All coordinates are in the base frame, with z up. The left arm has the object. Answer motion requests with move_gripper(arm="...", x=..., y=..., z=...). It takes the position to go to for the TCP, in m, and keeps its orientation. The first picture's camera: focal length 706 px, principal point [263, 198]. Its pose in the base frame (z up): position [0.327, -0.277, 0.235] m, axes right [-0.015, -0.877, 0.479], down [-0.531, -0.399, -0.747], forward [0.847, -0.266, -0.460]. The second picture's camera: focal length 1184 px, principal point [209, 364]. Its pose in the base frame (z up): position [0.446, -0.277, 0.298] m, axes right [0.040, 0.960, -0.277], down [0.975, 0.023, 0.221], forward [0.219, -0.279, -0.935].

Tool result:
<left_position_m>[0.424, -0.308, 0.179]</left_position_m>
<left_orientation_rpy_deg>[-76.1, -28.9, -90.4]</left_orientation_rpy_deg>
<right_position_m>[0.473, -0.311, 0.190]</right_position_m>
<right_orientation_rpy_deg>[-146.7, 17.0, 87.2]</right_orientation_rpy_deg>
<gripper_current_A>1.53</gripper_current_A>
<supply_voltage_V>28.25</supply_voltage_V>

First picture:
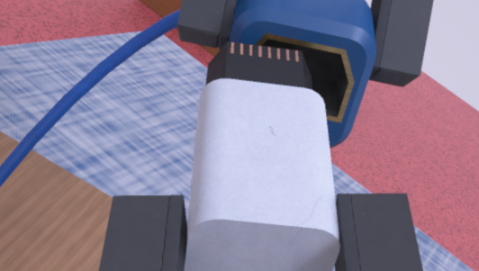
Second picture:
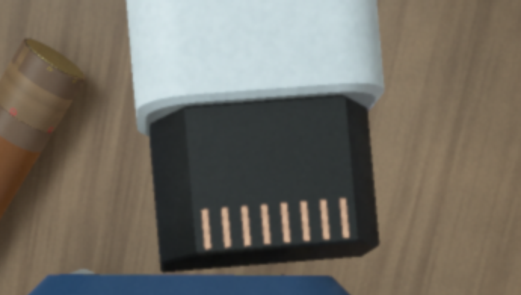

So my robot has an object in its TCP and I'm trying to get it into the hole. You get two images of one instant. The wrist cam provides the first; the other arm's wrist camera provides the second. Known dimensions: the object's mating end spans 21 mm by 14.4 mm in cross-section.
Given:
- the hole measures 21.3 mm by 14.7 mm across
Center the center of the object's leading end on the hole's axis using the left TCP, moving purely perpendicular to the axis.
move_gripper(arm="left", x=0.424, y=-0.315, z=0.181)
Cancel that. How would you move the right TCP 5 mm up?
move_gripper(arm="right", x=0.473, y=-0.311, z=0.195)
